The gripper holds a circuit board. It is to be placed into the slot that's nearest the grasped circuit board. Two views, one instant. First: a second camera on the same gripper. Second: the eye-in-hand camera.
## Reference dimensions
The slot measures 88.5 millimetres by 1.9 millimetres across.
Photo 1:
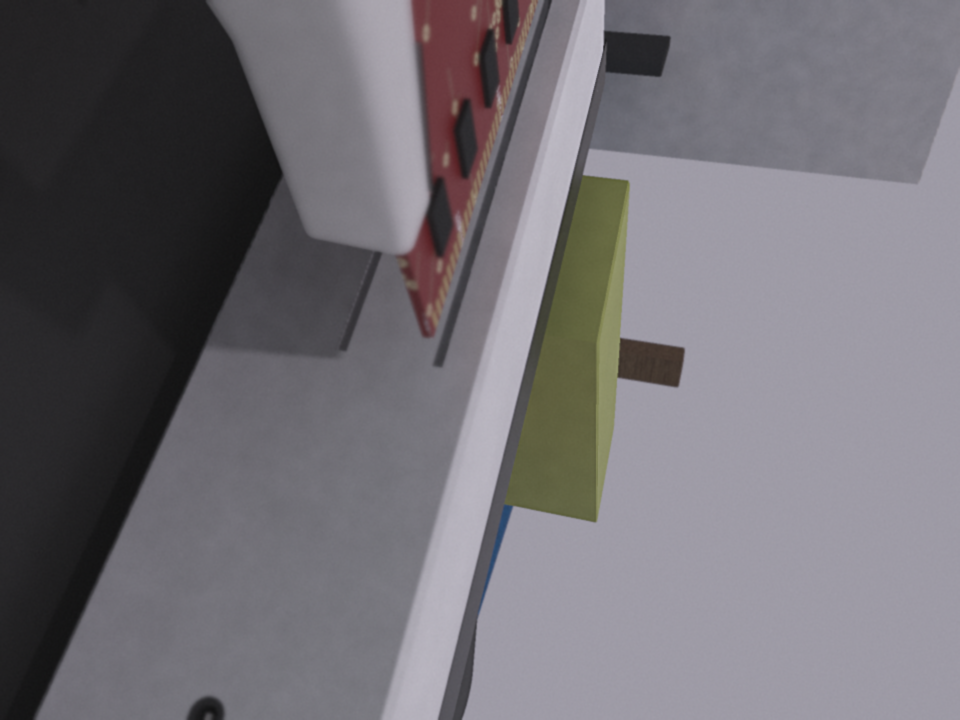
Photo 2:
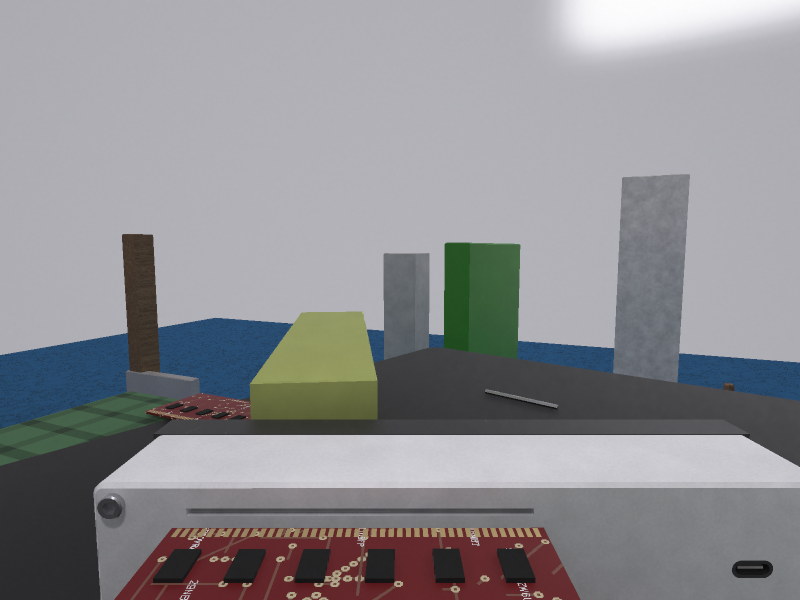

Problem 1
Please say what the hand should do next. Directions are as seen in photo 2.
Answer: It's lined up and straight, so slide it straight in.
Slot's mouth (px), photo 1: (502, 149)
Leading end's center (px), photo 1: (498, 114)
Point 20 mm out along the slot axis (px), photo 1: (491, 57)
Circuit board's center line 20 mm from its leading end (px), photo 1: (486, 12)
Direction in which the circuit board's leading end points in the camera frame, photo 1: [0.10, 0.48, 0.87]
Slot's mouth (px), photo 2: (360, 512)
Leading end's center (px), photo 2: (358, 530)
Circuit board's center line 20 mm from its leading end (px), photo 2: (349, 587)
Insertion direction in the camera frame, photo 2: [0.00, -0.11, 0.99]
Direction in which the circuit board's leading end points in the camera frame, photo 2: [0.00, -0.11, 0.99]
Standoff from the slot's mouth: 8.4 mm
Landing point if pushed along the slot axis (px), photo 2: (360, 511)
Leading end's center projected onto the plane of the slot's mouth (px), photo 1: (502, 149)
